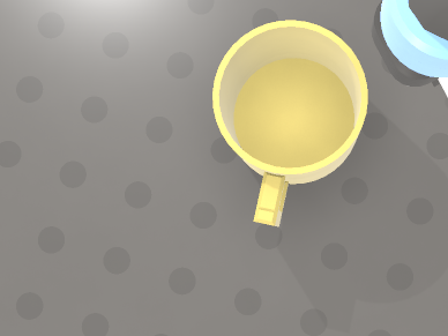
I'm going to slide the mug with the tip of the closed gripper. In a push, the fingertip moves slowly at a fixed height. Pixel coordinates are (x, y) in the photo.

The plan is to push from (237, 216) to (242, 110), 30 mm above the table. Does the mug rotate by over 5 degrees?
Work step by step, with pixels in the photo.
In the photo, it goes mostly up.
The center of mass is at (290, 120).
The push's line passes left of the center of mass.
Pushing up, left of the center of mass, turns it clockwise.
Answer: Yes.
